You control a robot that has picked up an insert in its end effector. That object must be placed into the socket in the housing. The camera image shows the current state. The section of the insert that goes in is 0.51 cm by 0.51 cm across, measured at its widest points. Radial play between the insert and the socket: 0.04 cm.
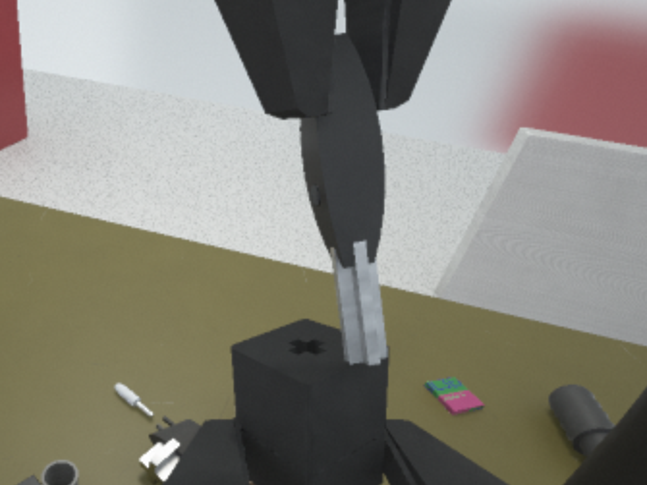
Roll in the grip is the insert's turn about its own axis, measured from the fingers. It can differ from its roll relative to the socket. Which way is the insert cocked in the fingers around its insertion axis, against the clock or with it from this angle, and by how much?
With the clock, 29°

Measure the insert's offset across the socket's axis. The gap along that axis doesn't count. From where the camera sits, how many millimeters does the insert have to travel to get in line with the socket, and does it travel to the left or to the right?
8.0 mm, to the left

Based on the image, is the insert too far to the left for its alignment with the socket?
No

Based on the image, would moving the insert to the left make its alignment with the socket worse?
No

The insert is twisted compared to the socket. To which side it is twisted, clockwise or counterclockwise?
Clockwise

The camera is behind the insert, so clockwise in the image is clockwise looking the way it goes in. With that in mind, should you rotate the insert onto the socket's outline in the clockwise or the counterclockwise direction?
Rotate it in the counterclockwise direction.

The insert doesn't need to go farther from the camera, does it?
Yes, it does.

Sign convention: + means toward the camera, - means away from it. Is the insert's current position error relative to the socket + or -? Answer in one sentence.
The error is +.

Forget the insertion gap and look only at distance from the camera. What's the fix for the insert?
Move it away from the camera.

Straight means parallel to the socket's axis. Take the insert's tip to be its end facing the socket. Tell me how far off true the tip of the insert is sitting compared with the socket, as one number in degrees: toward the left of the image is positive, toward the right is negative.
-7°

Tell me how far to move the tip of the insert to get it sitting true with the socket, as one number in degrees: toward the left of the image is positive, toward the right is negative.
7°

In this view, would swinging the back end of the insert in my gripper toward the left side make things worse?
Yes

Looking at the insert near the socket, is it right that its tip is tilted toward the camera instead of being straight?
Yes

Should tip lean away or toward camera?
away

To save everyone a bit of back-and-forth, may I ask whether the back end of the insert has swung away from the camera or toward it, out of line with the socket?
Away
